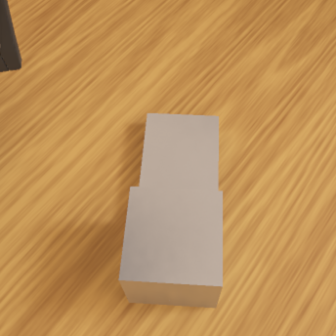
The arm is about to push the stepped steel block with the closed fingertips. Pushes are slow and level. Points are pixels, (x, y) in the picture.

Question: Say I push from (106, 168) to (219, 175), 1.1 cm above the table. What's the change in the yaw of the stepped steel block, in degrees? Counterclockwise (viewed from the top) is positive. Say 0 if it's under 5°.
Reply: -44
